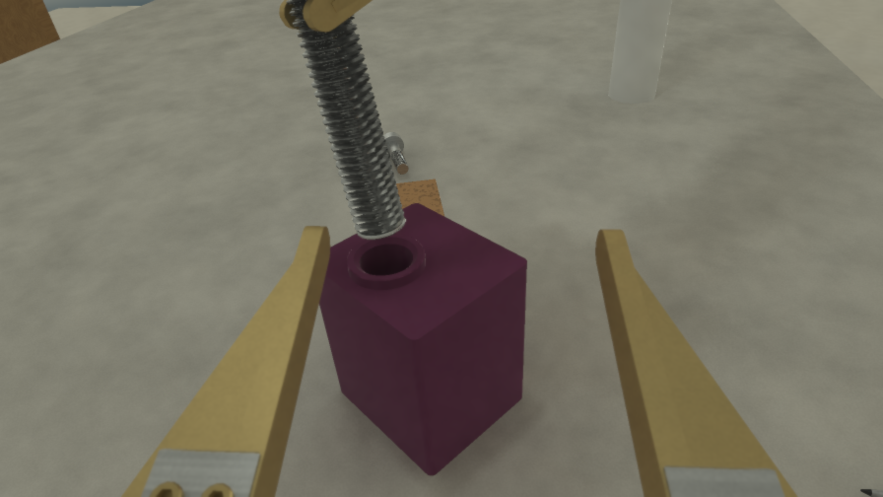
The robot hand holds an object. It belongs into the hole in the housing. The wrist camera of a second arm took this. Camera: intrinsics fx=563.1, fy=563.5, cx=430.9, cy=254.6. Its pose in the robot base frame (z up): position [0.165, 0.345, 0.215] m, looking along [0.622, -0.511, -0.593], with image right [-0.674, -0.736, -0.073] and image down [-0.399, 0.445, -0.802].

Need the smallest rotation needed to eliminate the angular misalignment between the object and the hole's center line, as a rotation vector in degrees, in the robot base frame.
[2, -8, 0]
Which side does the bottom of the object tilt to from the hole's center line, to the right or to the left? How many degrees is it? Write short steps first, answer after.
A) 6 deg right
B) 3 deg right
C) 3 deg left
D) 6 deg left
Bottom at (381, 227)
50 mm back along its center line: (346, 99)
If it were straight, that would be at (362, 101)
The difference has a component of 16.0 px to the left
At about 3.0 px/mm, that's 16.0 / 3.0 = 5.3 mm
Its back end leans asin(5.3 / 50) = 6° that way, so its bottom points to the right
Answer: A
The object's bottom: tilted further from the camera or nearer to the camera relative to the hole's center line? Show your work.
If it were straight, the object would be seen about 57° from end-on
It's seen about 63° from end-on
Its back end leans 63 - 57 = 6° further from the camera, so its bottom points nearer to the camera
Answer: Nearer
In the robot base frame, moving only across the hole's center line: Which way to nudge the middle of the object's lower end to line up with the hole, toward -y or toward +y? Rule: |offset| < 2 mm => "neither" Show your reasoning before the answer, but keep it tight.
Move to the right ≈ 0.1 mm, along [-0.55, -0.83, 0.00]
Move further from the camera ≈ -2.8 mm, along [0.83, -0.55, 0.00]
y: 0.1 × -0.83 + -2.8 × -0.55 = 1.5 mm
Answer: neither
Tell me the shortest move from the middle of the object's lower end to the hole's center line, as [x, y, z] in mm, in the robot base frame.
[-2.4, 1.5, 0.0]
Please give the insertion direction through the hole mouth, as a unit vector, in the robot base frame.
[0.00, 0.00, -1.00]
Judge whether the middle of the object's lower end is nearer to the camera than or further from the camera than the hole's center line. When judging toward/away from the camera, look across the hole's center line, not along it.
Further
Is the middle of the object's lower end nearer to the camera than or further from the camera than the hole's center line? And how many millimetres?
2.8 mm further
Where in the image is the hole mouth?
(385, 255)
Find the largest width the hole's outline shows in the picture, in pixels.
54
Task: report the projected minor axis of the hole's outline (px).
32
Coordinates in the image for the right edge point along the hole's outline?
(412, 251)
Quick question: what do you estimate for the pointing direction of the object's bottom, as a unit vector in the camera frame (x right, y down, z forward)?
[0.19, 0.84, 0.51]
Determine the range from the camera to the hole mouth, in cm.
22.2 cm
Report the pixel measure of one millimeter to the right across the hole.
2.6
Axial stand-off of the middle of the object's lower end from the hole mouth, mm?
11.5 mm
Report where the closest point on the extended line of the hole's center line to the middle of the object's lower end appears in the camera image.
(381, 231)
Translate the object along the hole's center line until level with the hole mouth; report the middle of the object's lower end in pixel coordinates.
(384, 251)
